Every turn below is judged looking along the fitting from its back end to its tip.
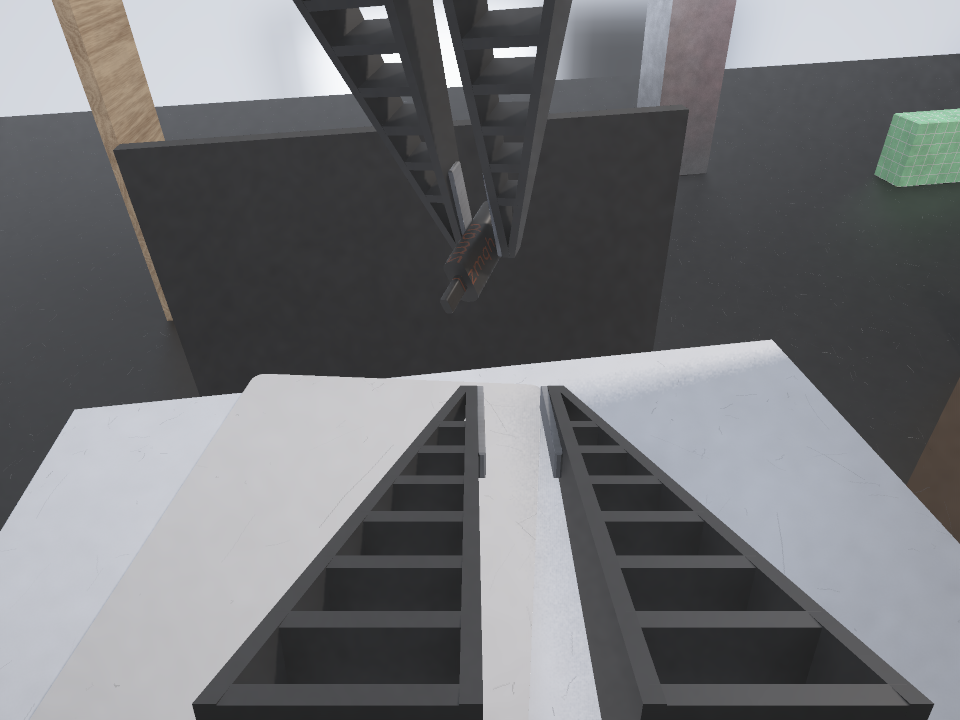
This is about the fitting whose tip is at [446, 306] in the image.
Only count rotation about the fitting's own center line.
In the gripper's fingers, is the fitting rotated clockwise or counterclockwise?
clockwise
